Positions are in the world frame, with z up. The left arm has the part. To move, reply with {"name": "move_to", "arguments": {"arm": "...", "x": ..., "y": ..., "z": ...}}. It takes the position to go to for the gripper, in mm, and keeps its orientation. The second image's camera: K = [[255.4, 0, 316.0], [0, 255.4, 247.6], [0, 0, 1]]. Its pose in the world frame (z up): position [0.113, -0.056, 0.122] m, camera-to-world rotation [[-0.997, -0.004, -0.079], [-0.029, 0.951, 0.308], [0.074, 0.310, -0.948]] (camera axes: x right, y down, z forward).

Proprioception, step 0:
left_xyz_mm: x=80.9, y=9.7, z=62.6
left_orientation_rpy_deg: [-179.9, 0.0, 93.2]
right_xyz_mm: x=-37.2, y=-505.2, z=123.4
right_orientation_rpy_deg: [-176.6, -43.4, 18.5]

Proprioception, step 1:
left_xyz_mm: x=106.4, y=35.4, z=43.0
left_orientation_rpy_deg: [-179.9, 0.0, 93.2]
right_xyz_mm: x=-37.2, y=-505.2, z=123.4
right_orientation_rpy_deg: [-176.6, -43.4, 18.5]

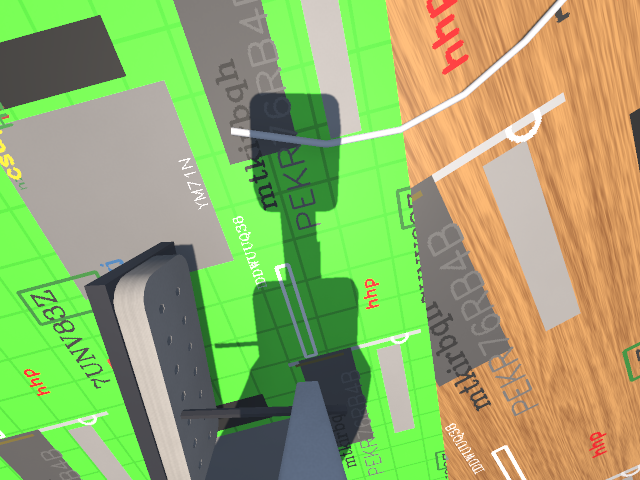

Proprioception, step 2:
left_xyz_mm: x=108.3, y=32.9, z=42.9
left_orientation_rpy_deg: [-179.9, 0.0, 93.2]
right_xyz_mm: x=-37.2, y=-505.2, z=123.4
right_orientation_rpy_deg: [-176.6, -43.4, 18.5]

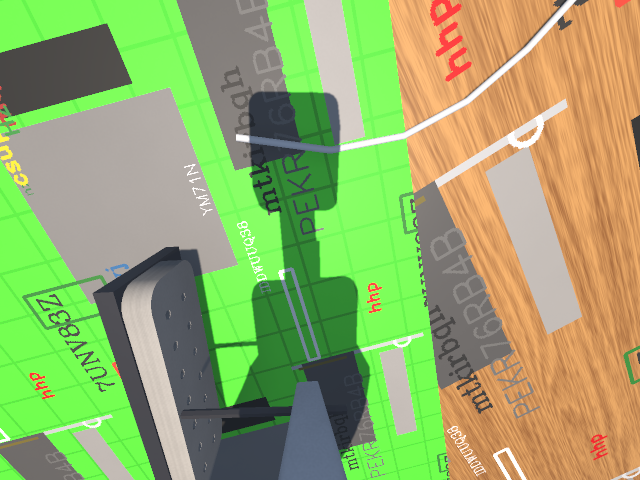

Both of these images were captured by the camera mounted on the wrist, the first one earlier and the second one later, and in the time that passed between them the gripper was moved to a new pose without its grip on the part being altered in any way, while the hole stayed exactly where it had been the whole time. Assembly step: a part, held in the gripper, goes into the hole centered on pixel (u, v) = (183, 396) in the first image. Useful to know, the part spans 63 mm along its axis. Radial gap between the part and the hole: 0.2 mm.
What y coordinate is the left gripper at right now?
32.9
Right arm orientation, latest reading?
[-176.6, -43.4, 18.5]
